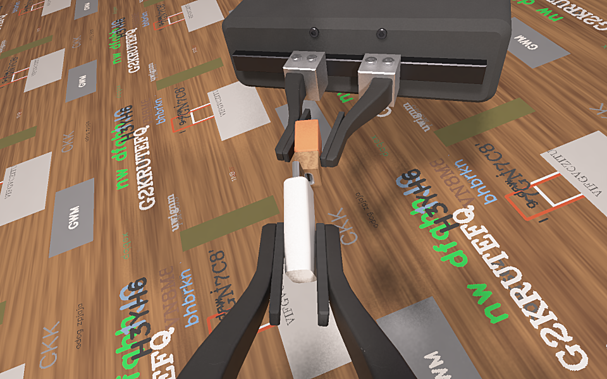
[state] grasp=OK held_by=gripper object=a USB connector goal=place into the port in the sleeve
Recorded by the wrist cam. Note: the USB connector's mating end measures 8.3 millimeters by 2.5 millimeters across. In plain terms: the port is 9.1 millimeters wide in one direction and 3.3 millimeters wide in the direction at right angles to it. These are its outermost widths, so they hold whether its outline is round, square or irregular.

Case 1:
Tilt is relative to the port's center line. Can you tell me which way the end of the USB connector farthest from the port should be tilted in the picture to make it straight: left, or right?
Left
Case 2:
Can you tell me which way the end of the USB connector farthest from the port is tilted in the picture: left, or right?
Right
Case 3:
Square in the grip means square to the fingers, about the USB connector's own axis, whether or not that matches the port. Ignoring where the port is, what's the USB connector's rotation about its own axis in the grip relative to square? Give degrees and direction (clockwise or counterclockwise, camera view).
16° counterclockwise
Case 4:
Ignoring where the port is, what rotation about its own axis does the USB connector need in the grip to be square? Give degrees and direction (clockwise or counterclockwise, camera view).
16° clockwise
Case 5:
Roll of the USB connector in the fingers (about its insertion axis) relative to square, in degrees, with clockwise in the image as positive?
-16°
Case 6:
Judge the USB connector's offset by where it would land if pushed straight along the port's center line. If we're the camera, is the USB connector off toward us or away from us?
toward us
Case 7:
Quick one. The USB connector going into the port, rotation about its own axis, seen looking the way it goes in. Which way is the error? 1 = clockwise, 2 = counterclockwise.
2
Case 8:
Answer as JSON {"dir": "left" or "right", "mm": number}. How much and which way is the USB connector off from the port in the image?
{"dir": "left", "mm": 3.7}
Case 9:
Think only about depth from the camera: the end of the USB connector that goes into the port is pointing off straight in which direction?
Away from the camera
